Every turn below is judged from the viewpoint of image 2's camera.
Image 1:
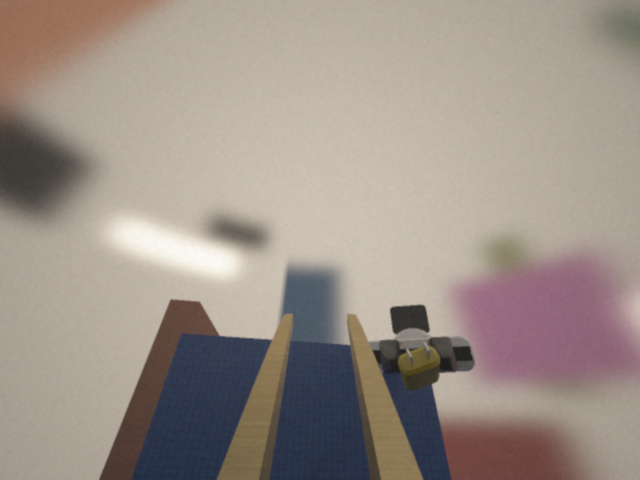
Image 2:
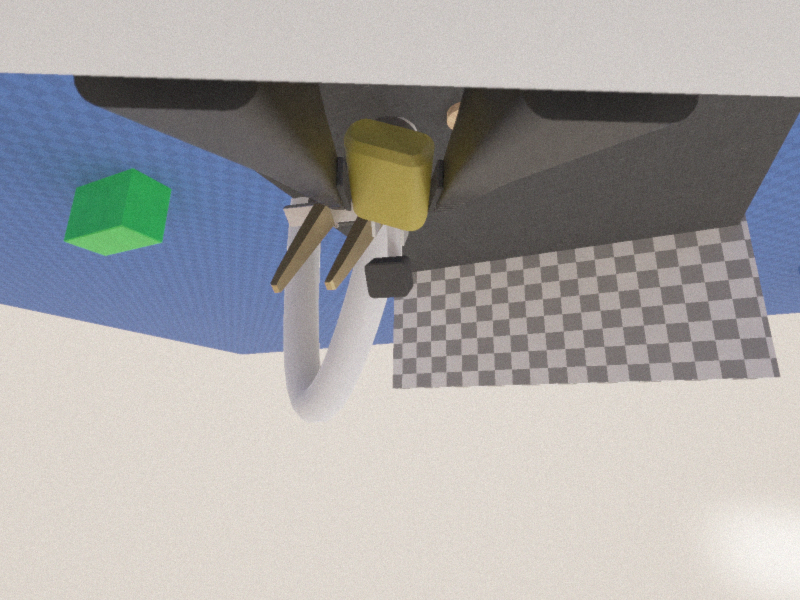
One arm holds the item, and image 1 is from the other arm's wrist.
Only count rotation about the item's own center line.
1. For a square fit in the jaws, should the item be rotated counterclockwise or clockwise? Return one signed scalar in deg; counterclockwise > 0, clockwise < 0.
18
